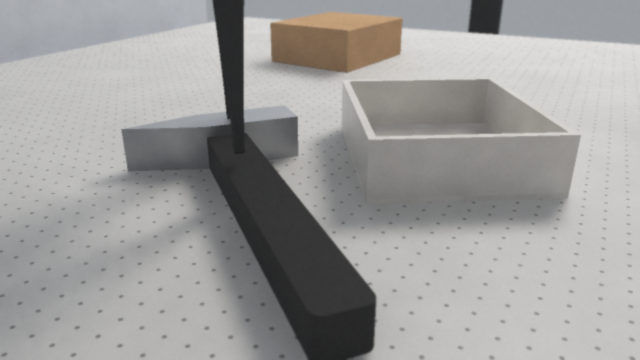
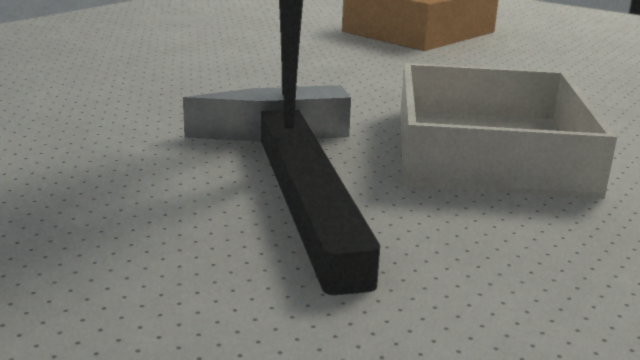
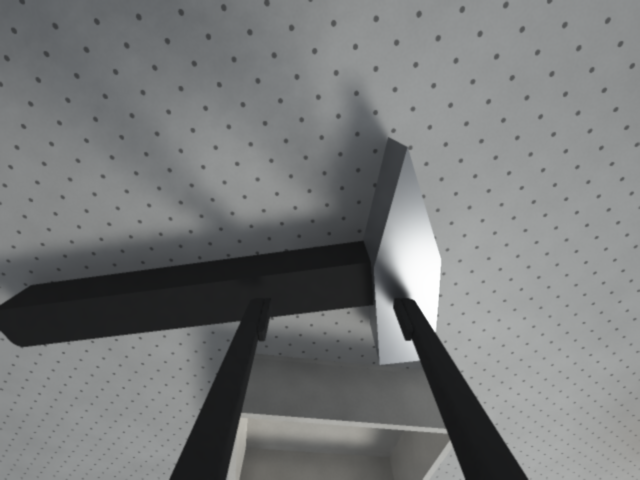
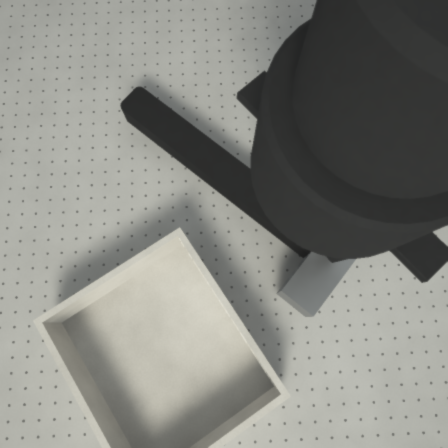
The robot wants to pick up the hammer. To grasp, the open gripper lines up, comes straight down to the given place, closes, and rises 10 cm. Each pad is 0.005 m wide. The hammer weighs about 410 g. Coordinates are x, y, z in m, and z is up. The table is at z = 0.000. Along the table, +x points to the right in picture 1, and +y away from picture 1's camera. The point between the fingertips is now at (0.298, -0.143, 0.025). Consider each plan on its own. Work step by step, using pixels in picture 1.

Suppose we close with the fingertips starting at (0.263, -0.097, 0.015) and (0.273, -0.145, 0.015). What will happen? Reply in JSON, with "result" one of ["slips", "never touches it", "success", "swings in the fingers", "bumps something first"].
Open fingertips: (190, 125) and (190, 153)
Their height above the table: 0.015 m
Way in: clear.
The fingers overlap it by 0.010 m from their tips.
Width at the pads: 0.022 m
Once gripped, the pads press on it about 15° from head-on.
Weight: about 410 g
Center of mass: (231, 144), 0.024 m horizontally from the middle of where it's gripped
The pads can hold that.
Answer: {"result": "success"}

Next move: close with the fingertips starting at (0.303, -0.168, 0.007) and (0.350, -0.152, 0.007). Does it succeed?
Open fingertips: (241, 184) and (332, 171)
Their height above the table: 0.007 m
Way in: a finger hits the hammer at (238, 162).
Answer: No.

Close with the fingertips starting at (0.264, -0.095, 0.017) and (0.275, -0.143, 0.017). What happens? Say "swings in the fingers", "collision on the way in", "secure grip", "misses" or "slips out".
Open fingertips: (192, 121) and (192, 148)
Their height above the table: 0.017 m
Way in: clear.
The fingers overlap it by 0.008 m from their tips.
Width at the pads: 0.023 m
Once gripped, the pads press on it about 15° from head-on.
Weight: about 410 g
Center of mass: (231, 144), 0.022 m horizontally from the middle of where it's gripped
The pads can hold that.
Answer: secure grip

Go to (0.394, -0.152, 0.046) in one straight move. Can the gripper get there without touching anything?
Path of the gripper's tip: (234, 132) to (421, 99)
Height above the table: 0.025 m to 0.046 m
Nothing is in the way.
Answer: Yes
